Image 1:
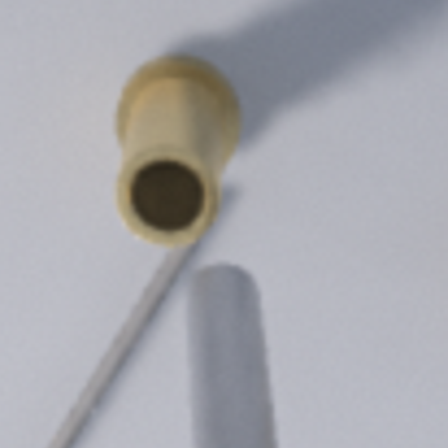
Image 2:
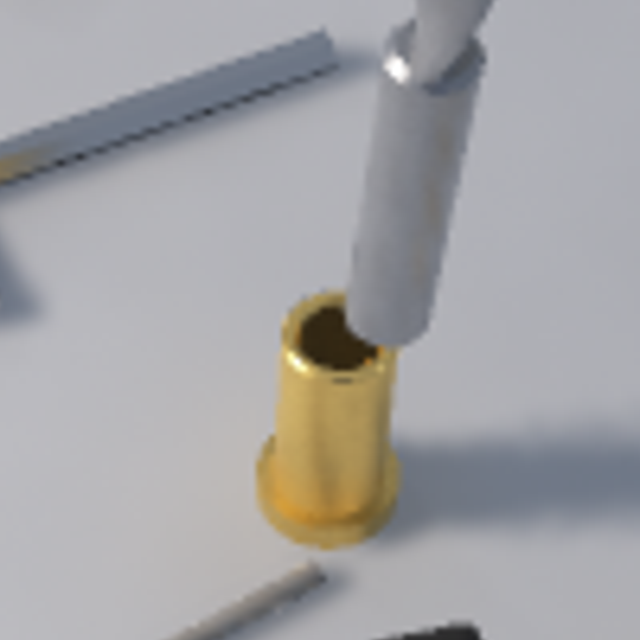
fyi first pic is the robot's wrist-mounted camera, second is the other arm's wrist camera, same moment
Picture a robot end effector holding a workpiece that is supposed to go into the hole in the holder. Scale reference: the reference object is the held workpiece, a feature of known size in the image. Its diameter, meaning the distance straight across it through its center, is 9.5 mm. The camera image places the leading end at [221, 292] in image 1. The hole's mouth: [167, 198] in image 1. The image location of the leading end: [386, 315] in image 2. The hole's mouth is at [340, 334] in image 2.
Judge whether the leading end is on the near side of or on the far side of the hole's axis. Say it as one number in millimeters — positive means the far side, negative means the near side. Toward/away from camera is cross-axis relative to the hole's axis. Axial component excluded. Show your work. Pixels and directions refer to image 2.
Image 2: leading end at [386, 315], hole at [340, 334]
Image 1: leading end at [221, 292], hole at [167, 198]
Let g be the gap along the axis, d the offset away from image 2's camera, and s the offset to the right in image 2
s ≈ 4.9 mm
In image 2 it looks 2.5 mm out along the axis: 0.65 g + 0.76 d - 0.01 s = 2.5
In image 1 it looks 10.2 mm out along the axis: 0.39 g - 0.81 d - 0.43 s = 10.2
Solving: g = 13.9 mm, d = -8.5 mm
Final answer: -8.5
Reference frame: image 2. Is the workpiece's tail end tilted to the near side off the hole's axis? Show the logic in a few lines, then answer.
Leading end at [386, 315]
30 mm back along its center line: [417, 145]
If it were straight, that would be at [408, 115]
The difference has a component of 27.1 px to the near side
At about 7.24 px/mm, that's 27.1 / 7.24 = 3.7 mm
Its tail end leans asin(3.7 / 30) = 7° that way, so its leading end points to the far side
Final answer: yes
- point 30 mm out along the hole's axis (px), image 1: [152, 301]
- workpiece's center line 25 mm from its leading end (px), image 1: [232, 410]
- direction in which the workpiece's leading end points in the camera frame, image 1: [-0.08, -0.69, 0.72]
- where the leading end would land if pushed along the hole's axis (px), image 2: [377, 396]
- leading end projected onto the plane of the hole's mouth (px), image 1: [225, 246]
